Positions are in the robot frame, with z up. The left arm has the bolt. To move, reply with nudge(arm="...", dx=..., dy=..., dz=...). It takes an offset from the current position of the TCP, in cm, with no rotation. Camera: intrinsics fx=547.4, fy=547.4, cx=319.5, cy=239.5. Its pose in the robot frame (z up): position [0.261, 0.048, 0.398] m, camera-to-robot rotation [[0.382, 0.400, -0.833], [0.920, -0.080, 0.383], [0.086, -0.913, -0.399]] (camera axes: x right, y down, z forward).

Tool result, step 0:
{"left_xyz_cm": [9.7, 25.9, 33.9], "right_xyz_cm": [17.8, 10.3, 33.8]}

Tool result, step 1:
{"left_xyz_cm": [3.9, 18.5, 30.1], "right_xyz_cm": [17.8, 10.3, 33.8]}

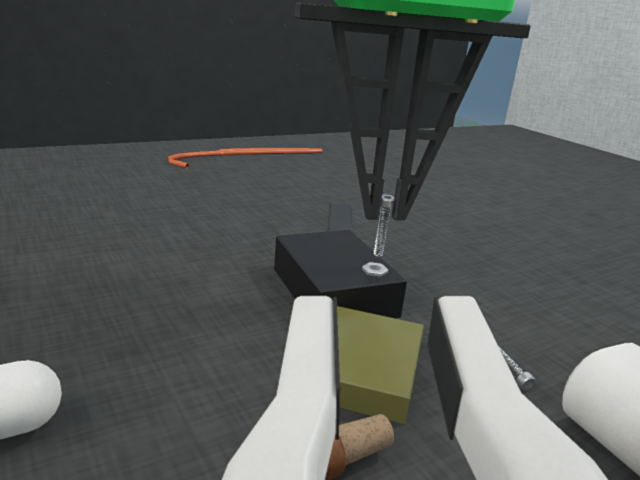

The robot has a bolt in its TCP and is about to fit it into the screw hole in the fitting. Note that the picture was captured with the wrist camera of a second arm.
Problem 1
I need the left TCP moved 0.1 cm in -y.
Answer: nudge(arm="left", dx=0.0, dy=-0.1, dz=0.0)
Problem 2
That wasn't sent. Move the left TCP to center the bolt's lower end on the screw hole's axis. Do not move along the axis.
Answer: nudge(arm="left", dx=0.2, dy=-0.2, dz=0.0)
